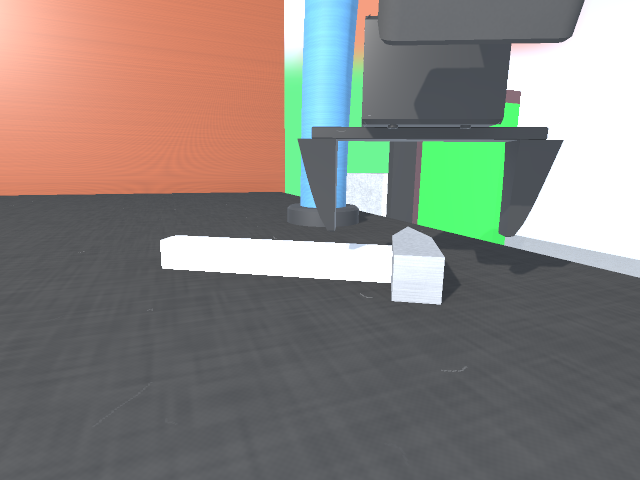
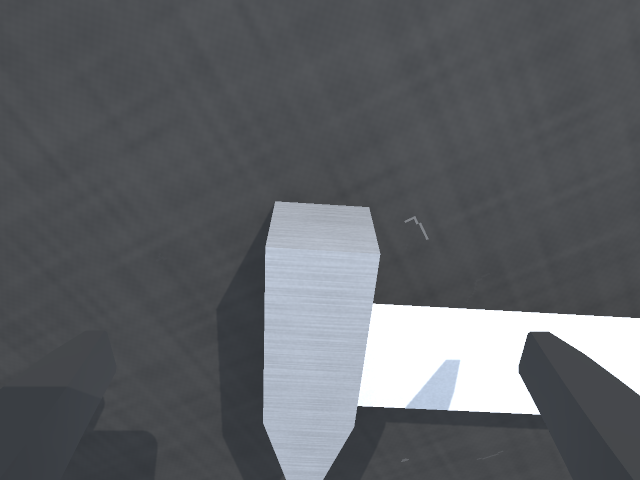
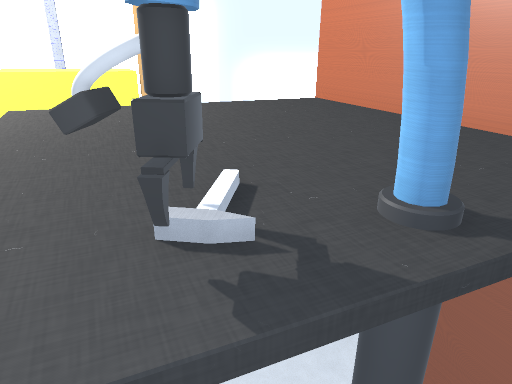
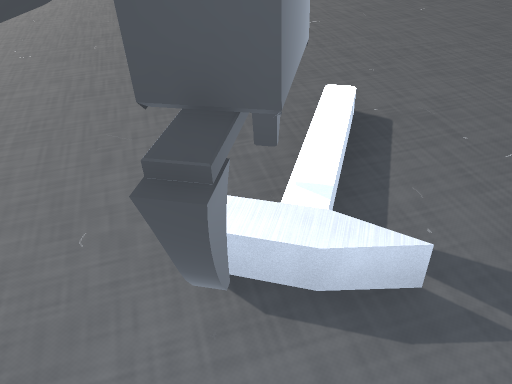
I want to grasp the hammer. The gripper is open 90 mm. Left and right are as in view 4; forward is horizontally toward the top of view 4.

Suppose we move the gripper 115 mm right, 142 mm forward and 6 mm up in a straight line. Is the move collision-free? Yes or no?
Yes
